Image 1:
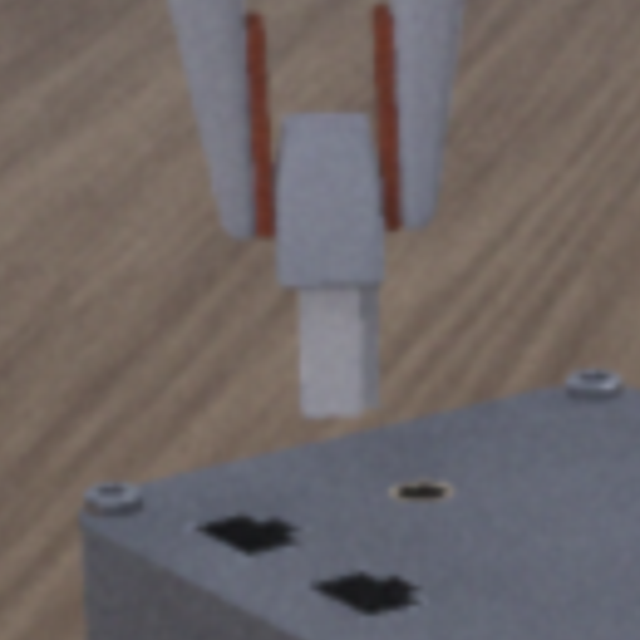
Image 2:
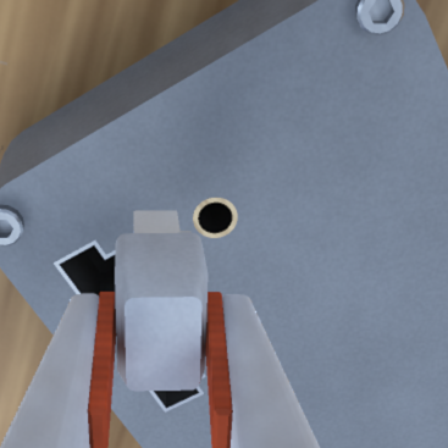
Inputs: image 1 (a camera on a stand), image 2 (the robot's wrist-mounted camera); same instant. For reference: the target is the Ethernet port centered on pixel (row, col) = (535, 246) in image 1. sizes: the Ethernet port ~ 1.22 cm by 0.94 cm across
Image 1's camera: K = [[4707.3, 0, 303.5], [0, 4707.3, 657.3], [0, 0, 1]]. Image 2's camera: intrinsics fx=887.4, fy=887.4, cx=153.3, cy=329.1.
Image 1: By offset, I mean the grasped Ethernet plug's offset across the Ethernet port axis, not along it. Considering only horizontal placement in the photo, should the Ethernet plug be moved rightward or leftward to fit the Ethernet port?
It should be moved leftward.

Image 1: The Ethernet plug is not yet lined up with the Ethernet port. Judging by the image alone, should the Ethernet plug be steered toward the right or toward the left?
Toward the left

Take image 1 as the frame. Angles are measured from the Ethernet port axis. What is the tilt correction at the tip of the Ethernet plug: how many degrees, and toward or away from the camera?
5° away from the camera

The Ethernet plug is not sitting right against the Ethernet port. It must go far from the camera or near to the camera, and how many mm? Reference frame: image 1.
Near to the camera, by 12.5 mm.

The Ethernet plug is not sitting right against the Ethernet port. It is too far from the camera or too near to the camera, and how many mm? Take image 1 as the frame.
Too far from the camera, by 12.5 mm.
